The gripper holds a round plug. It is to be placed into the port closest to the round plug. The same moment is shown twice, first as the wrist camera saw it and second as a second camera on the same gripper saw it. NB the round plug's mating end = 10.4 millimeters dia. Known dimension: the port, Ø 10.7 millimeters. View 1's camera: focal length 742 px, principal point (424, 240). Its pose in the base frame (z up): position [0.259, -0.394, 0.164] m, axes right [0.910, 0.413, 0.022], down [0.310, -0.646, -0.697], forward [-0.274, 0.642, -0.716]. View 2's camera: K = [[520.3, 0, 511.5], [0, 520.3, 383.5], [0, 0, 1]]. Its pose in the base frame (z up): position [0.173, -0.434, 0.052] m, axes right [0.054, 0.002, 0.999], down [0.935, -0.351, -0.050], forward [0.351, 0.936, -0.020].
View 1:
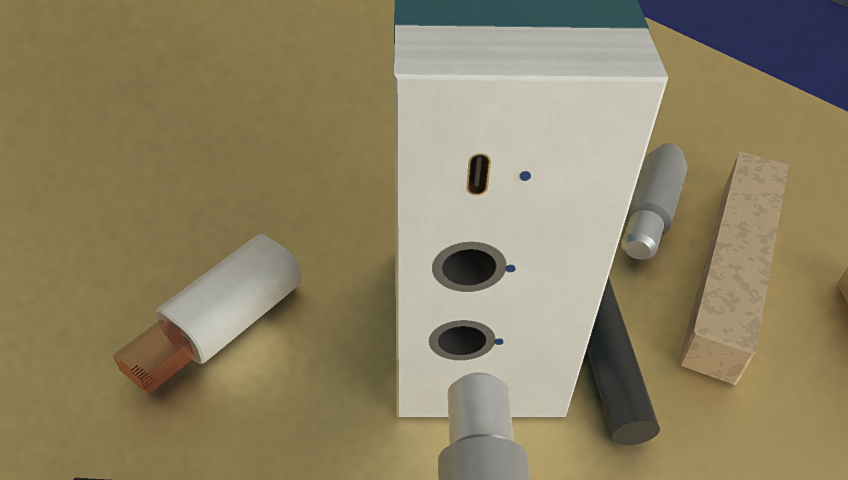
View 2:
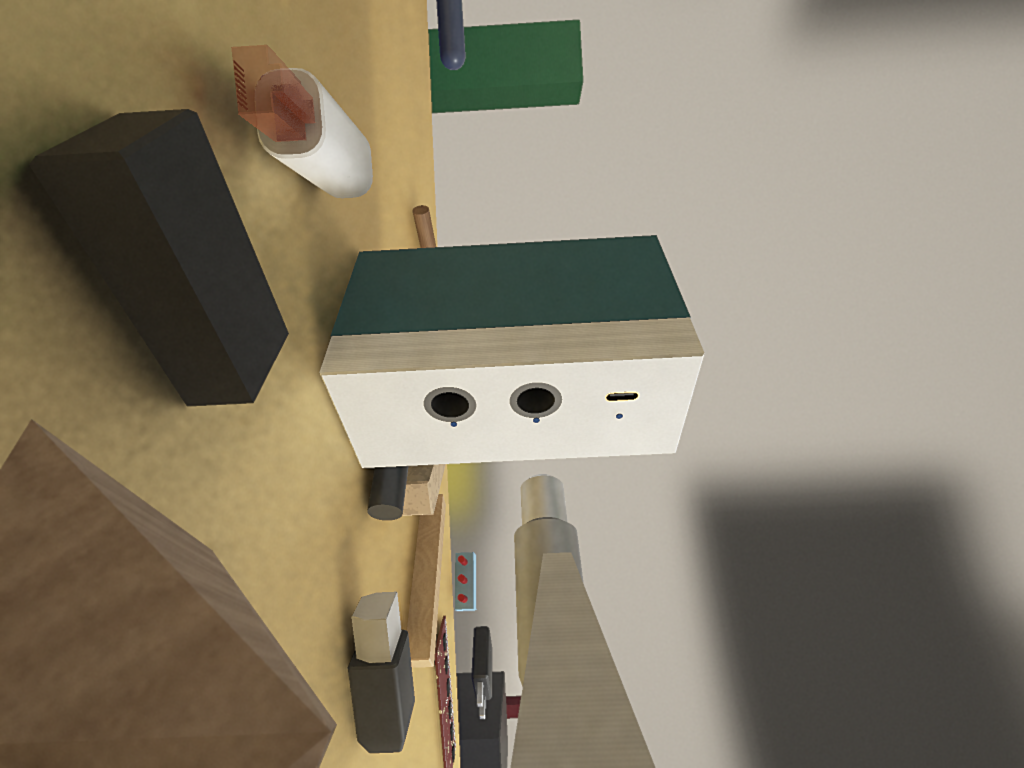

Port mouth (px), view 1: (469, 267)
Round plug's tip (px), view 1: (477, 384)
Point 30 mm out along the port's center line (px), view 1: (479, 399)
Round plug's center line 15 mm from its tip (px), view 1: (483, 465)
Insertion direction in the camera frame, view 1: [-0.01, -0.72, 0.70]
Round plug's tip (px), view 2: (541, 482)
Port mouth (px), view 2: (535, 400)
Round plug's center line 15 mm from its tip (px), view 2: (546, 539)
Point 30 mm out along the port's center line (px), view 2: (542, 493)
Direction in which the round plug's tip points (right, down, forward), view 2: [-0.03, -0.71, 0.70]
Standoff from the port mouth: 27.0 mm
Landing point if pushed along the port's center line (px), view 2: (535, 400)
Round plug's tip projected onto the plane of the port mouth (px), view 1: (468, 267)
